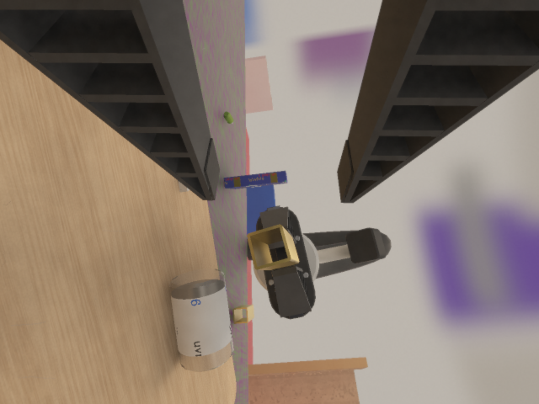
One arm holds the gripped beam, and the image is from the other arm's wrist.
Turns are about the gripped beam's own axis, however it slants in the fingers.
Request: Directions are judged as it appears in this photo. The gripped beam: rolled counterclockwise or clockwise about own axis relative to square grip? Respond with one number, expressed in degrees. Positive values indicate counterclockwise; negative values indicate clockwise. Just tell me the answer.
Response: 3
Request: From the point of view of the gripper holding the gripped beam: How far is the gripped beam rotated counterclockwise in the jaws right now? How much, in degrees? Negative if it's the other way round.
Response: -3
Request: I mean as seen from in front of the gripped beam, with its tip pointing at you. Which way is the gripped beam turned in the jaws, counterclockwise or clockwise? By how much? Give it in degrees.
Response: 3 deg counterclockwise
